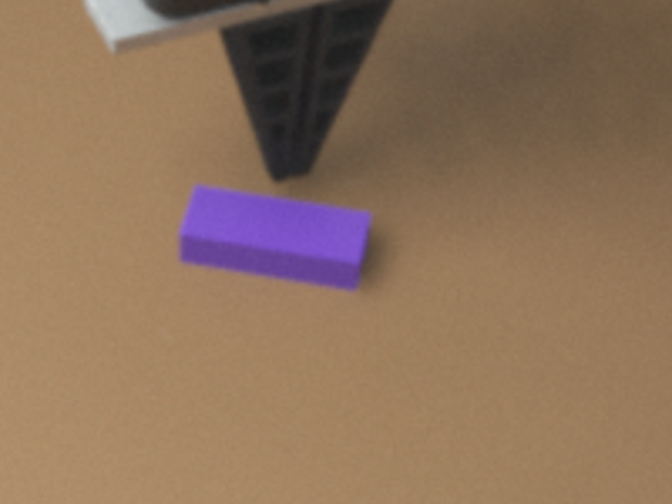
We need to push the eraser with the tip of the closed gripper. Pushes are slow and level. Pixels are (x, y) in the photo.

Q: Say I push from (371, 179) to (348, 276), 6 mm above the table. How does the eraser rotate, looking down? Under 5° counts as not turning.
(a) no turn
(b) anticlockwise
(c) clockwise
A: c
